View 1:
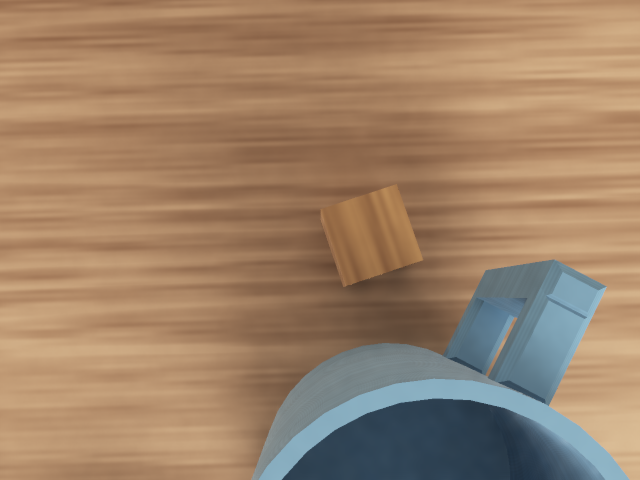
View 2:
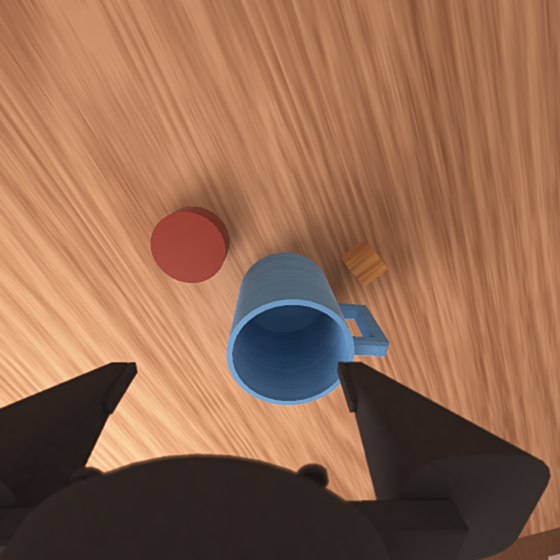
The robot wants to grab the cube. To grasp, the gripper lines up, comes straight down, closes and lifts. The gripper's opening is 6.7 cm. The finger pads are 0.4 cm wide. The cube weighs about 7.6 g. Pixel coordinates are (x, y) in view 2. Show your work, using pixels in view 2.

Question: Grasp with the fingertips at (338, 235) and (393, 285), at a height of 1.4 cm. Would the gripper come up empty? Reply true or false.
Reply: Way in: clear.
The fingers overlap it by 0.9 cm from their tips.
Width at the pads: 2.3 cm
Once gripped, the pads press on it about 10° from head-on.
Weight: about 7.6 g
Center of mass: (363, 262), 0.3 cm horizontally from the middle of where it's gripped
The pads can hold that.
Answer: false
